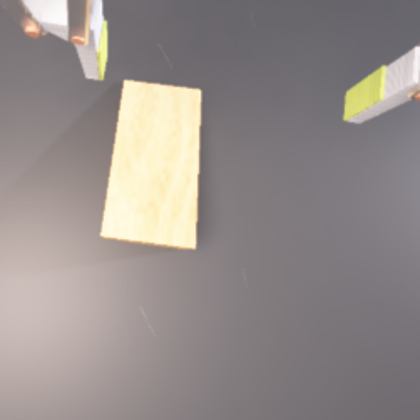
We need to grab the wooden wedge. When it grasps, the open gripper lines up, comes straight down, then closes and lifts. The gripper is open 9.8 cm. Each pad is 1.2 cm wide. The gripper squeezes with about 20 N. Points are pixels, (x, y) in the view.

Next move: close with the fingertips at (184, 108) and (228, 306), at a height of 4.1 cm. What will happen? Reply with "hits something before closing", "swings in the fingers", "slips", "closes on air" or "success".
closes on air
